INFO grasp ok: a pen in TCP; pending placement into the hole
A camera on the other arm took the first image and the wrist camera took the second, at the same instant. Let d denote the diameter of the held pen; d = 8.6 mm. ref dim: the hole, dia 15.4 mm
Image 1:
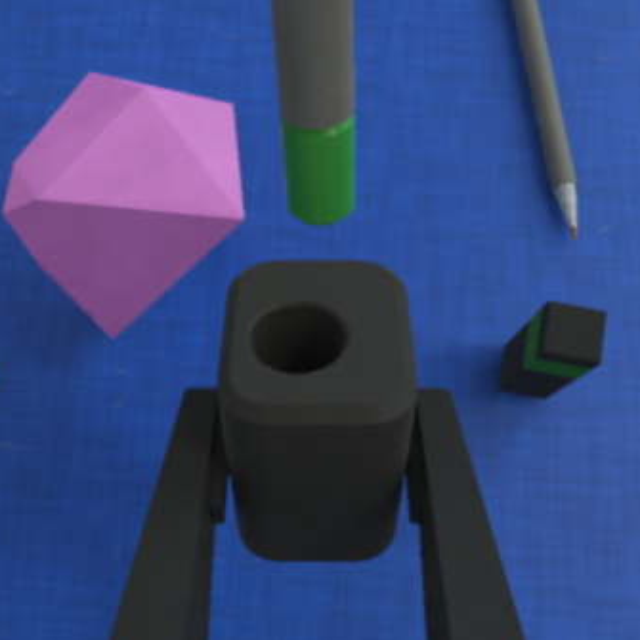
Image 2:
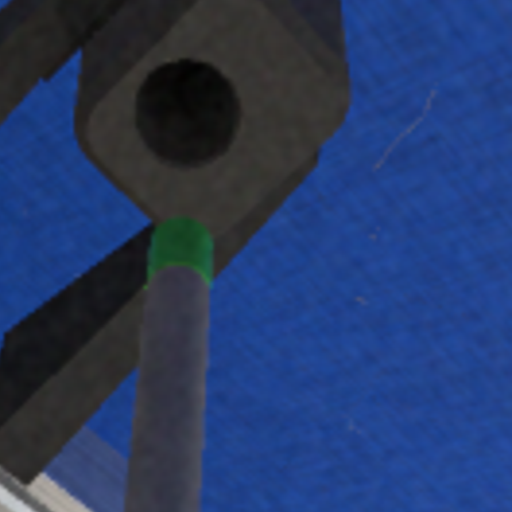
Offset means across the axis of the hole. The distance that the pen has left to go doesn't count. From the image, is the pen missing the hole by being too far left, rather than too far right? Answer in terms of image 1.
No
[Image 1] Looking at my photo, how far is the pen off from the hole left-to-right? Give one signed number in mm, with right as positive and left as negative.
+3.5 mm
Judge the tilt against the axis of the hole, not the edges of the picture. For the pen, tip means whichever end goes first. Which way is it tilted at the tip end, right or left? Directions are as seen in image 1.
right
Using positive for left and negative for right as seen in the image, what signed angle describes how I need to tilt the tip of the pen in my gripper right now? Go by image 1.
2°
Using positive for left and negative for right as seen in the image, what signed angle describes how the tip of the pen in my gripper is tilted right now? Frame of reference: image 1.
-2°
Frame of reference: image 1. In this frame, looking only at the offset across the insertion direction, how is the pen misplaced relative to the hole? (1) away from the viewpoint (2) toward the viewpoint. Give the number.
2
